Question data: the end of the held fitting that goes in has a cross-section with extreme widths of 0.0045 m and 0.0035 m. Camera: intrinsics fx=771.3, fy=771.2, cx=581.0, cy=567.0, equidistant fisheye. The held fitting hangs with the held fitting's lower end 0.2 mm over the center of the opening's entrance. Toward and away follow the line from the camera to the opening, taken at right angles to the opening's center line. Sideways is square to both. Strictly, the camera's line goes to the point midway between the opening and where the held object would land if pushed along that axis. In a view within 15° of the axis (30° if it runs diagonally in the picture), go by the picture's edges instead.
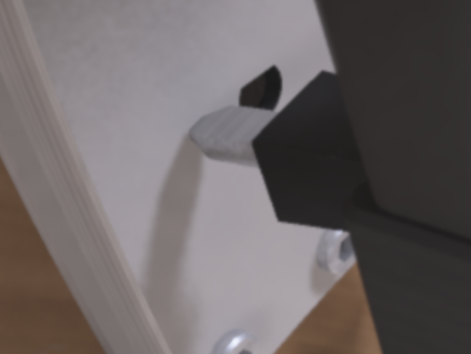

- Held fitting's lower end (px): [197, 128]
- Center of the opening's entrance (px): [261, 92]
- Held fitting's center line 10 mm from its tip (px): [300, 145]
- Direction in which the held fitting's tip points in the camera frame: [-0.93, -0.36, 0.07]
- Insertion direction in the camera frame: [-0.90, -0.42, 0.10]
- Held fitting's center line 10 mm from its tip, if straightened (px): [294, 151]
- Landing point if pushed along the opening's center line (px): [195, 128]
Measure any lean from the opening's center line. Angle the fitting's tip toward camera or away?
away
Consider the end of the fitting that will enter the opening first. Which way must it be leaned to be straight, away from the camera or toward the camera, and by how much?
Away from the camera, 3°
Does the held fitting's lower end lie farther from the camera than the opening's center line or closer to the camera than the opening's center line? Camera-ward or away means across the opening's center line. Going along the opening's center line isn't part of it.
Closer
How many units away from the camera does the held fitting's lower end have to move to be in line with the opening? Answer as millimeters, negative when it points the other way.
6.5
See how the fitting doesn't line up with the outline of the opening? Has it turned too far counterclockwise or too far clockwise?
counterclockwise
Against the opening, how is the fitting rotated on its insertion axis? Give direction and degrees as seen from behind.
Anticlockwise 5°
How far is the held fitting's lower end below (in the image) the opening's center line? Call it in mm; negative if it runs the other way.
3.9
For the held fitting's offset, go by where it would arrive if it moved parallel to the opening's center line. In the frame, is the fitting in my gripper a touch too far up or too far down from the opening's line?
down
